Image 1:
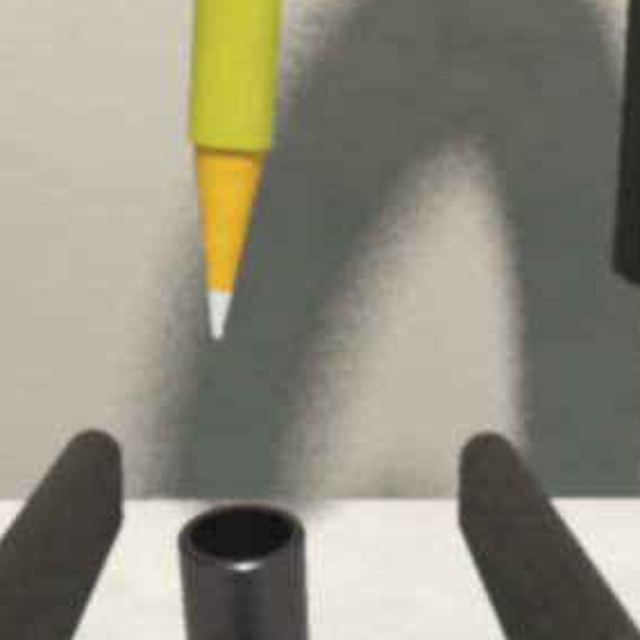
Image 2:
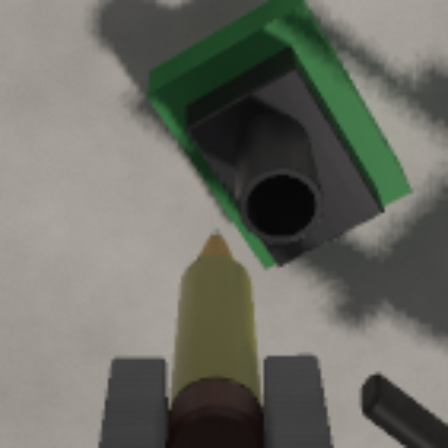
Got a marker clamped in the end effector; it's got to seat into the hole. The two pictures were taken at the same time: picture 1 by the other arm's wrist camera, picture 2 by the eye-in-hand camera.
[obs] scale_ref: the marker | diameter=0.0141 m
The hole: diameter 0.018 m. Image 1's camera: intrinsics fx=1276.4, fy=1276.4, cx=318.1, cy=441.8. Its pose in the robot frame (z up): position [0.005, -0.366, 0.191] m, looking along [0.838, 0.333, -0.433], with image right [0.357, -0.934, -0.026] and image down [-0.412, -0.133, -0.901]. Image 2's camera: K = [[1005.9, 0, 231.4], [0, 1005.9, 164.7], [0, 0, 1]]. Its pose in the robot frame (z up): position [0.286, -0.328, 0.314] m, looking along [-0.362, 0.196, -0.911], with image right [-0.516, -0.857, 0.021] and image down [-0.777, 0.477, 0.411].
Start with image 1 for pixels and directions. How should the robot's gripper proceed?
Swing the marker's tail end 7° left and 5° toward the camera, pivoting on its leading end. Move the marker 2.1 mm right and 18.7 mm toward the camera. Then slide it straight in.
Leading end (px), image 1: [217, 335]
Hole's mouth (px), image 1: [241, 533]
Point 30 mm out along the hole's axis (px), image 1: [231, 371]
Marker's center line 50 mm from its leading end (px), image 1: [235, 36]
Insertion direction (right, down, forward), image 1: [0.03, 0.90, 0.43]
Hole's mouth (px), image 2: [281, 206]
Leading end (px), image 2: [216, 231]
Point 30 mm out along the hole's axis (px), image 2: [289, 265]
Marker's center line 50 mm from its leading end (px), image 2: [215, 325]
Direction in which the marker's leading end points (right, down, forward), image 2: [-0.01, -0.27, 0.96]
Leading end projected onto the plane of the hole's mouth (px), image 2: [215, 177]
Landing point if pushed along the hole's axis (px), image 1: [226, 483]
